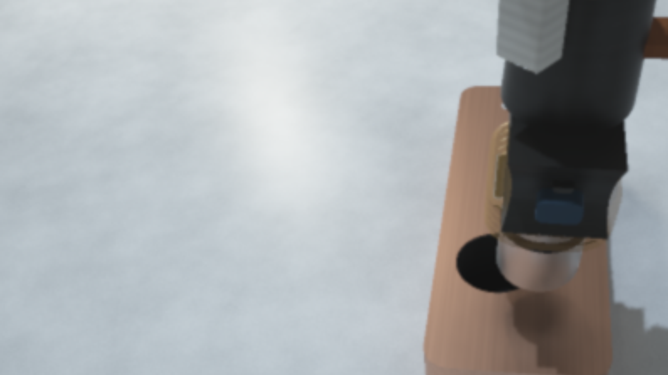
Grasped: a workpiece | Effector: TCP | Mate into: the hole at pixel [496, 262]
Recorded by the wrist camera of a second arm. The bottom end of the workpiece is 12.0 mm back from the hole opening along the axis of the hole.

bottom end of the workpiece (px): x=537, y=261
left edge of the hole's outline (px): x=457, y=258
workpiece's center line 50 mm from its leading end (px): x=560, y=130
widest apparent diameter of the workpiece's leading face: 78 px
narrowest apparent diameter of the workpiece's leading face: 57 px
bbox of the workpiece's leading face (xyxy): [498, 233, 575, 291]
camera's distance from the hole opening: 23.4 cm
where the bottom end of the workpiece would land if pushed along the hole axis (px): x=533, y=286
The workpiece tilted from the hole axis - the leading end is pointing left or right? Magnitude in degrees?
left, 1 degree
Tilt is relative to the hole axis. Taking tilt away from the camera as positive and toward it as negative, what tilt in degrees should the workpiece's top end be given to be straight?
+2°
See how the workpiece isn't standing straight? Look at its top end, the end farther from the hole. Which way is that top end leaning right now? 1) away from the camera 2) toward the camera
2
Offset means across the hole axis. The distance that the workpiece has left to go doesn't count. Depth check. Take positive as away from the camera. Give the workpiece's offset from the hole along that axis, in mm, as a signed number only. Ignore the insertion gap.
-10.1
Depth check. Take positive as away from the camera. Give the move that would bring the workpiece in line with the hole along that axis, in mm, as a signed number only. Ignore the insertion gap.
+10.1
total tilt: 2 degrees
